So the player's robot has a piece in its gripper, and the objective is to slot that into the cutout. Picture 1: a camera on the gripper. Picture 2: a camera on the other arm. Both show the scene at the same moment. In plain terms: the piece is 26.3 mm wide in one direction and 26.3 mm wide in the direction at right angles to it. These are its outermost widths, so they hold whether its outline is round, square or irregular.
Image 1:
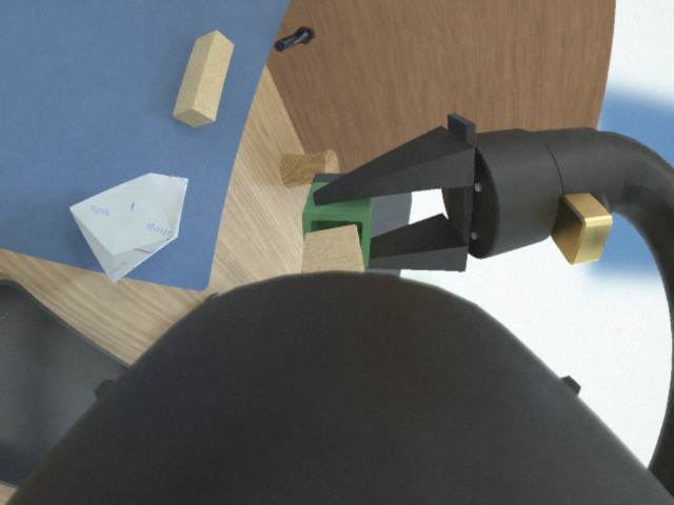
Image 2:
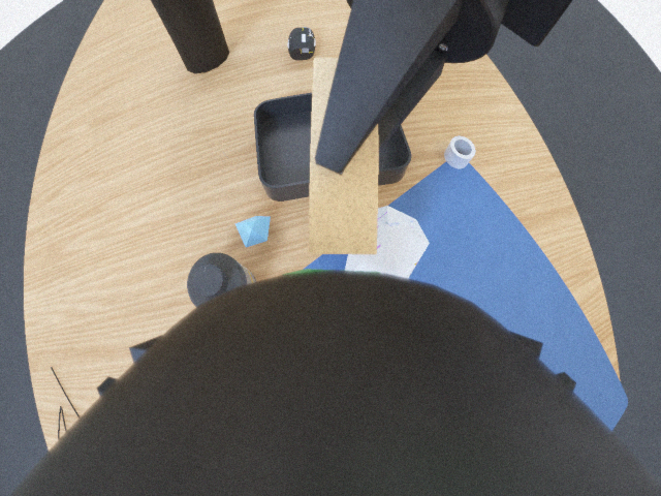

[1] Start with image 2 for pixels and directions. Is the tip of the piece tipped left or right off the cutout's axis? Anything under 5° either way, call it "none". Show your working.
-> Tip at (341, 250)
30 mm back along its center line: (343, 179)
If it were straight, that would be at (343, 180)
The difference has a component of 0.4 px left
At about 2.36 px/mm, that's 0.4 / 2.36 = 0.2 mm
Its back end leans asin(0.2 / 30) = 0° that way
Answer: none
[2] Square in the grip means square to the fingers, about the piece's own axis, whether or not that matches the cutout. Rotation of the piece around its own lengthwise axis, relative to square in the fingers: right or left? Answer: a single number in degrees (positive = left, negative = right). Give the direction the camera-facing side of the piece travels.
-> -11
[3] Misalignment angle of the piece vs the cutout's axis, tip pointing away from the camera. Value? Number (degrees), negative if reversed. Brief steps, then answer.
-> If it were straight, the piece would be seen about 89° from end-on
It's seen about 84° from end-on
Its back end leans 89 - 84 = 5° towards the camera, so its tip points away from the camera
Answer: 5
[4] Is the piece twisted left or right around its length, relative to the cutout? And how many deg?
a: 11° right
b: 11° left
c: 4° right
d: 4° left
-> a
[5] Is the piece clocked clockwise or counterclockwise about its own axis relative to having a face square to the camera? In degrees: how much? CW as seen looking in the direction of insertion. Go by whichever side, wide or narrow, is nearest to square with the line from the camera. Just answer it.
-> counterclockwise, 2°
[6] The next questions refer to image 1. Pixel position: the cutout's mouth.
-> (336, 242)
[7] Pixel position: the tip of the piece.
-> (335, 249)
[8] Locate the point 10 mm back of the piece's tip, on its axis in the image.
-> (335, 261)
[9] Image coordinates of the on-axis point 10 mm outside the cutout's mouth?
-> (335, 253)
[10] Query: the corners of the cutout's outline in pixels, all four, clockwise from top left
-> (310, 220), (362, 221), (360, 262), (312, 260)
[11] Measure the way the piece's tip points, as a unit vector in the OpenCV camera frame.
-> [-0.03, -0.60, 0.80]
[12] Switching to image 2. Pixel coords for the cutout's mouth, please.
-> (335, 273)
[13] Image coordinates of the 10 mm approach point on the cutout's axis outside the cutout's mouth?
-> (336, 249)
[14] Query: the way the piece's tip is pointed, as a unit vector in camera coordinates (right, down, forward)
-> [-0.02, 1.00, 0.08]
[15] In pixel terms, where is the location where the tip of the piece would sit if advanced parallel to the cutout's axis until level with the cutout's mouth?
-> (341, 273)
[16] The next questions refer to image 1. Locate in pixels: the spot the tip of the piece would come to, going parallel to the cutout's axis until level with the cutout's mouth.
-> (336, 238)
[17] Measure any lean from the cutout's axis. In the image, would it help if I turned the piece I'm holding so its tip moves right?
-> Yes
